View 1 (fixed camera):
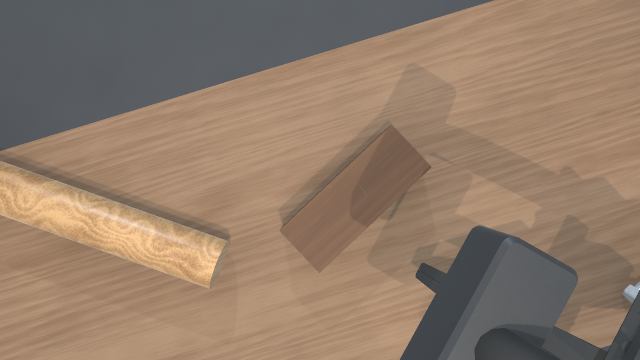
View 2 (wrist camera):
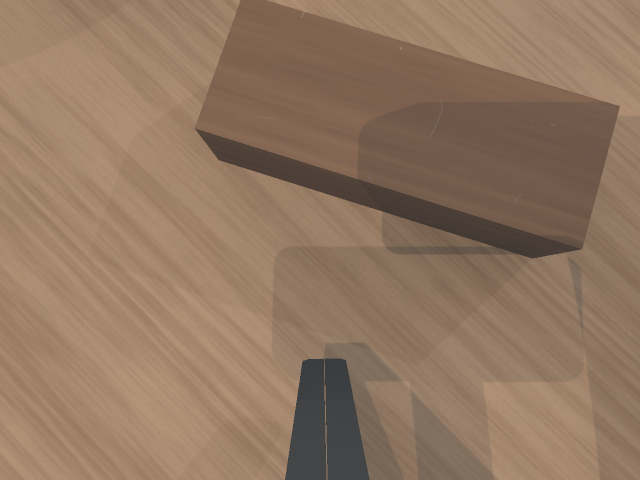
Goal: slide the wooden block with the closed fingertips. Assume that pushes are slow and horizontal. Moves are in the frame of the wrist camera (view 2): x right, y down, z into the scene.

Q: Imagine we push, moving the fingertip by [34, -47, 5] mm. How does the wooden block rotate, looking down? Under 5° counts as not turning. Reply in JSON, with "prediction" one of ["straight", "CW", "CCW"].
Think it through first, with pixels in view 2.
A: The push goes from [324, 368] to [466, 164].
In view 2, it goes mostly up.
The center of mass is at [398, 135].
The push's line passes right of the center of mass.
Pushing up, right of the center of mass, turns it counterclockwise.
Answer: {"prediction": "CCW"}

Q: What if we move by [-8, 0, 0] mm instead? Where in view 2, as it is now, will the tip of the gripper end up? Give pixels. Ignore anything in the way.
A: [287, 368]
